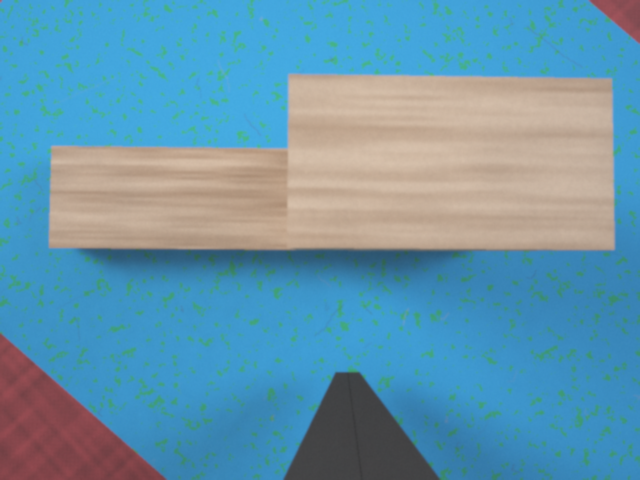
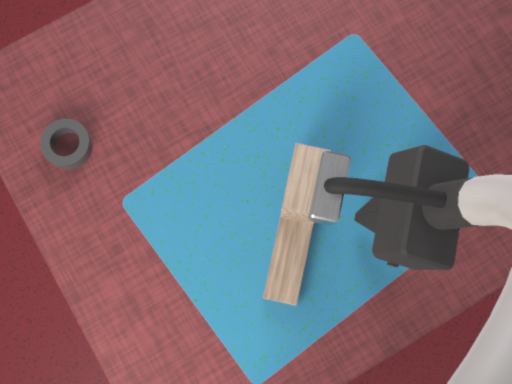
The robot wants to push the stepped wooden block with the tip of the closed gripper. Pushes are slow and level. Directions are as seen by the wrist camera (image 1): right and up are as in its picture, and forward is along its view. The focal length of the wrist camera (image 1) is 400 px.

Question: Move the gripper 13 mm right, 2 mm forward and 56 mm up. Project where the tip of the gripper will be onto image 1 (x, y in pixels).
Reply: (384, 215)

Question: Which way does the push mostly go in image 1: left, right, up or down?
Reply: up

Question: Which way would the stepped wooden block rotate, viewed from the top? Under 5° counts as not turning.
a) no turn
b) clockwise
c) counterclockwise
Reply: c

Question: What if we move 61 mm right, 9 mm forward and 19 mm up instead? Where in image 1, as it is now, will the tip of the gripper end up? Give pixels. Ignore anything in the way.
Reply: (512, 317)

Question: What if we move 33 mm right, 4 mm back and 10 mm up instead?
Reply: (446, 352)

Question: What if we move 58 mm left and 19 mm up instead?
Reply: (177, 323)

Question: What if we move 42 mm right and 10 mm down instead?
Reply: (470, 409)

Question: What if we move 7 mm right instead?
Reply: (368, 377)

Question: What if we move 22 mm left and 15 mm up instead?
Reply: (282, 335)
